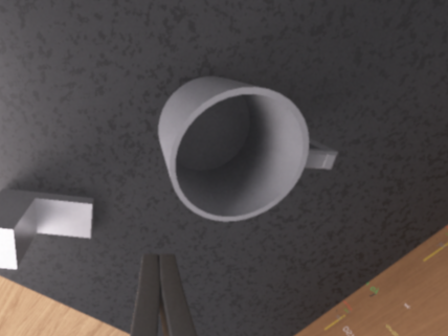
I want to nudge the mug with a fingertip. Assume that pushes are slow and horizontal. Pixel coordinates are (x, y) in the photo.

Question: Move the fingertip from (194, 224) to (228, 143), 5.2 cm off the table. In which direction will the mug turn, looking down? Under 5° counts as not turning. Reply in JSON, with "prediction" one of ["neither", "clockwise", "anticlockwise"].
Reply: {"prediction": "neither"}
